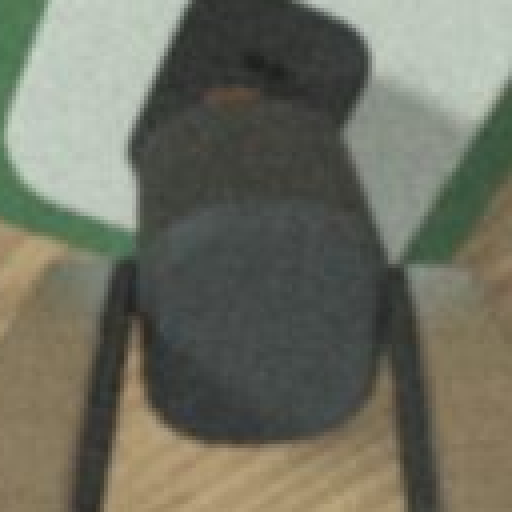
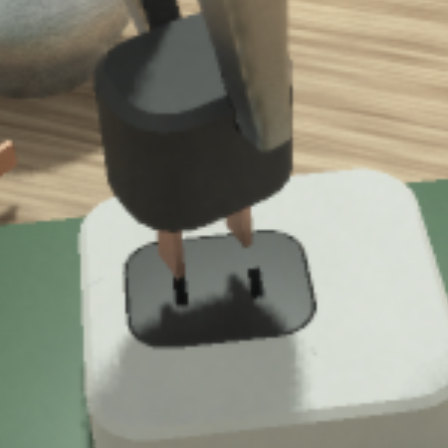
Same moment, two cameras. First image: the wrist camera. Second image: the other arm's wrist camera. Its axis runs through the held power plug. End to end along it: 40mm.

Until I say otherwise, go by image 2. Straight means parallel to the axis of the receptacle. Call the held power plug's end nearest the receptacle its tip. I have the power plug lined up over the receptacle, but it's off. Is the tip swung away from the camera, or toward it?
Away from the camera.
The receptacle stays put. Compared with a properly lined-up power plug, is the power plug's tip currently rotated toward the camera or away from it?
The tip is rotated 2° away from the camera.
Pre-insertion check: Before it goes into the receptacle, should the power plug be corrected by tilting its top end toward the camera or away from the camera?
Its top end should be tilted 2° away from the camera.
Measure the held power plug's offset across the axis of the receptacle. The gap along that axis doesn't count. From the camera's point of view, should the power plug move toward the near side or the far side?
Toward the near side.
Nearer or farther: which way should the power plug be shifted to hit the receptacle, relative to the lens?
Nearer
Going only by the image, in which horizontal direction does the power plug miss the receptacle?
Leftward
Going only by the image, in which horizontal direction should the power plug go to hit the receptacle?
Rightward
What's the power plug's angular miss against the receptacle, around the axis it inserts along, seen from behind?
24 degrees counterclockwise
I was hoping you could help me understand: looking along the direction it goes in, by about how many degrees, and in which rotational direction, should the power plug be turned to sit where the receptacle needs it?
24° clockwise
